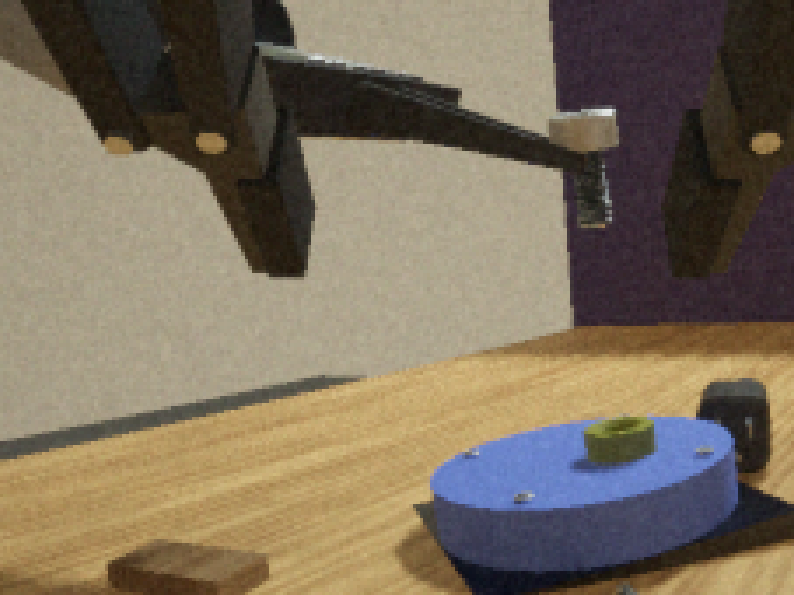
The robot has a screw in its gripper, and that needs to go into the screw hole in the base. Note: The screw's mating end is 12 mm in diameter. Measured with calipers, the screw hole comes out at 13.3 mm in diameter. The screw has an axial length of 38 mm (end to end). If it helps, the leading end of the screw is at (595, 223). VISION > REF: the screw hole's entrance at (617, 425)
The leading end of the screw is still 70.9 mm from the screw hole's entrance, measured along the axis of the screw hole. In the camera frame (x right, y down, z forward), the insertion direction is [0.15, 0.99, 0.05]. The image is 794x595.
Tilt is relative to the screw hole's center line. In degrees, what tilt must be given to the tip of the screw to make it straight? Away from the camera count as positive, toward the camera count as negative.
-10°
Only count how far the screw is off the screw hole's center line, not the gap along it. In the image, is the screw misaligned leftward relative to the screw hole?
No
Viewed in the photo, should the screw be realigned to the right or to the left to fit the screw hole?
Left
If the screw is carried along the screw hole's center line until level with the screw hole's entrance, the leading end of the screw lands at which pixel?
(625, 427)
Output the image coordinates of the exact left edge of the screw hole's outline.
(599, 428)
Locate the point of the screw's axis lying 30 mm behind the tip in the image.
(583, 135)
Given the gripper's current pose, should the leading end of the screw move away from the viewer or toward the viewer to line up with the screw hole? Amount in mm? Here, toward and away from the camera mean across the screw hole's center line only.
Can't tell exactly from this view: somewhere between 2.0 mm toward and 19.0 mm away. A closer look or another angle would help.
